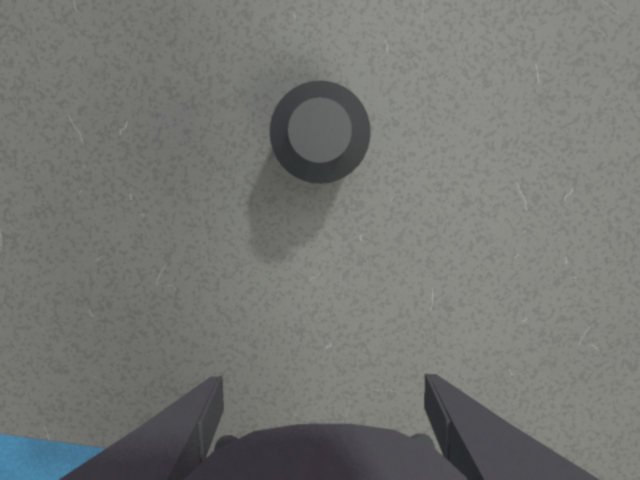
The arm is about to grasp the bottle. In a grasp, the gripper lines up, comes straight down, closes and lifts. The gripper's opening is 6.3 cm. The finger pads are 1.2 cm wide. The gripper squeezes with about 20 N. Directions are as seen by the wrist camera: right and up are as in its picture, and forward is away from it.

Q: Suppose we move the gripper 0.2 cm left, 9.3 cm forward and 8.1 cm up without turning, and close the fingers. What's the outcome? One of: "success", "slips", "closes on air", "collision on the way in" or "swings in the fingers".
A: slips
